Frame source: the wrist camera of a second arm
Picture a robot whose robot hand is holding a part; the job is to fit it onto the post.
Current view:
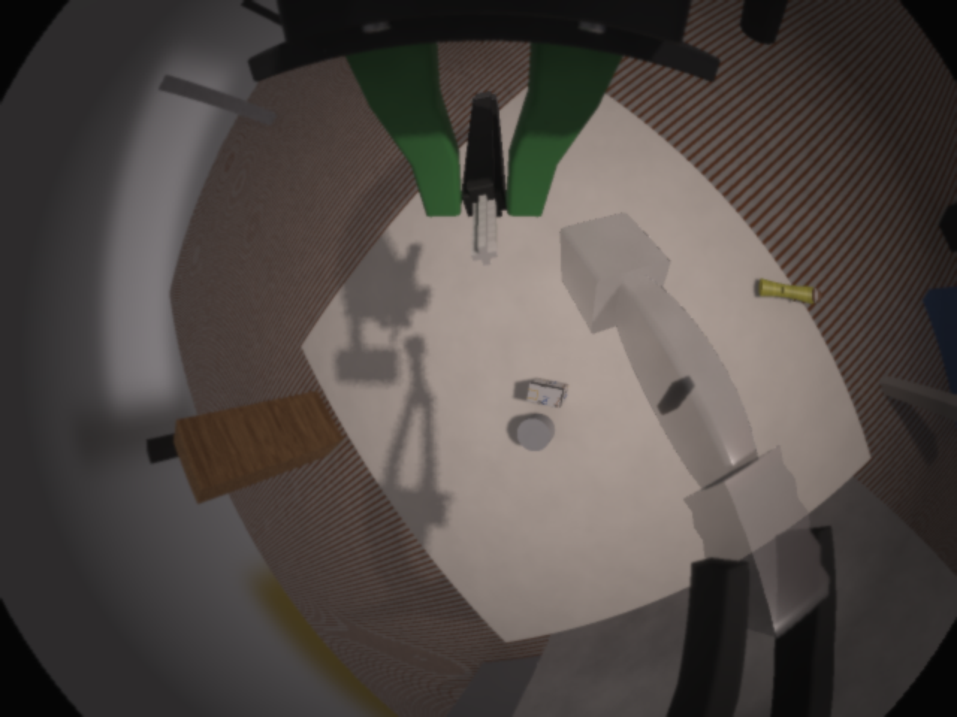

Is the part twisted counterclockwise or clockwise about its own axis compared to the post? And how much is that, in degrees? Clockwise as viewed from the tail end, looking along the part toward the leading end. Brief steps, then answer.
Across its leading end, its midline runs from (560, 256) to (623, 239)
Matched to the post, that would run from (560, 258) to (624, 238)
So it's rolled about 3° clockwise
Answer: 3° clockwise
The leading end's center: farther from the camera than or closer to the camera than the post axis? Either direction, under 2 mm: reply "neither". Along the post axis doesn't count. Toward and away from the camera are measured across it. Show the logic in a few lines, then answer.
Leading end at (593, 247), post at (484, 256)
Gap along the axis ≈ 2.4 mm
Pushed straight on, it lands at (591, 240)
Its miss has a component of 1.2 px closer to the camera
Scale that way ≈ 3.19 px/mm
Offset = 1.2 / 3.19 = 0.4 mm
Answer: neither
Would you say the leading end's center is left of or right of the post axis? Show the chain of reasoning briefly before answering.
Leading end at (593, 247), post at (484, 256)
Gap along the axis ≈ 2.4 mm
Pushed straight on, it lands at (591, 240)
Its miss has a component of 108.7 px right
Scale that way ≈ 4.31 px/mm
Offset = 108.7 / 4.31 = 25.2 mm
Answer: Right
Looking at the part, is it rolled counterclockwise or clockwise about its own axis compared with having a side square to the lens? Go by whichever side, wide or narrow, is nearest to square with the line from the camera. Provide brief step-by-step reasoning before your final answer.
Across its leading end, its midline runs from (560, 256) to (623, 239)
Square to the camera, that would run from (565, 268) to (621, 226)
So it's rolled about 30° clockwise
Answer: Clockwise
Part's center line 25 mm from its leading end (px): (652, 332)
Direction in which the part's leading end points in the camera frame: [-0.25, -0.79, 0.56]
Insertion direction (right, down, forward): [0.01, -0.85, 0.52]
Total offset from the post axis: 25.2 mm
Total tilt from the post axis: 16°
